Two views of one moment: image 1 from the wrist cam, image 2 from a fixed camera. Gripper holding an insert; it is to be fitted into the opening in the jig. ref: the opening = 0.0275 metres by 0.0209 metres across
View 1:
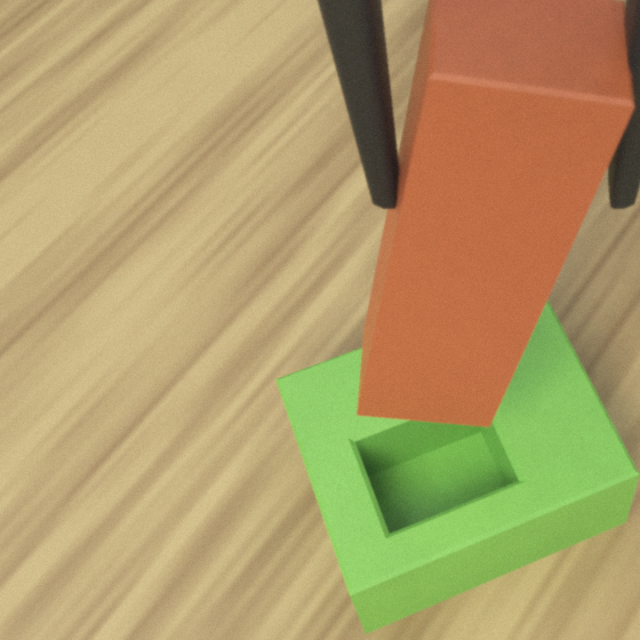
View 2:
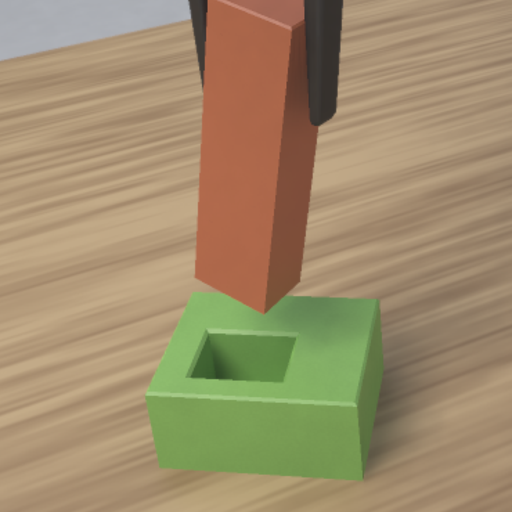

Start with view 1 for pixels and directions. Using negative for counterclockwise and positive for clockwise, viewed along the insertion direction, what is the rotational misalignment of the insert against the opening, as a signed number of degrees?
+23°
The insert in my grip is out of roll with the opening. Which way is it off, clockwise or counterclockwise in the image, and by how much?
Clockwise, by 23°.
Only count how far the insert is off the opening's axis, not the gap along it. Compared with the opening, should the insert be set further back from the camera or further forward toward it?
Further forward
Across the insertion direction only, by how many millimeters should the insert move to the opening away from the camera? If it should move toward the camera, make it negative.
-7.2 mm
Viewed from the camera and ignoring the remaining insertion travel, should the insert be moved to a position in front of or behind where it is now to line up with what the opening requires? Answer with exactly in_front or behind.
in_front
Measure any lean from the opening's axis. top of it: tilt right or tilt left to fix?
left
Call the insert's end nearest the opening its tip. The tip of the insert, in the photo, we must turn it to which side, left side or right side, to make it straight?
right
